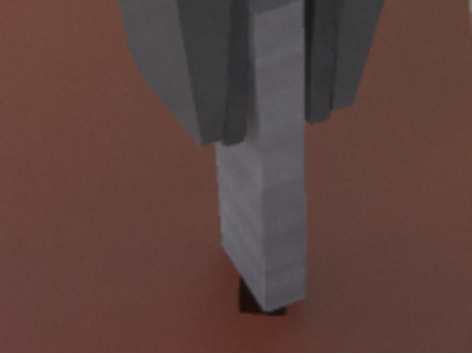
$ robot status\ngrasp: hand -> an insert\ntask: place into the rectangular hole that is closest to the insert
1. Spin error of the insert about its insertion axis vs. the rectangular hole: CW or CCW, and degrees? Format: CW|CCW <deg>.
CCW 28
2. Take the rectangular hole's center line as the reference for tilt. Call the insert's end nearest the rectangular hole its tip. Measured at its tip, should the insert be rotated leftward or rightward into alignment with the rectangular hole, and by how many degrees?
Leftward, 6°
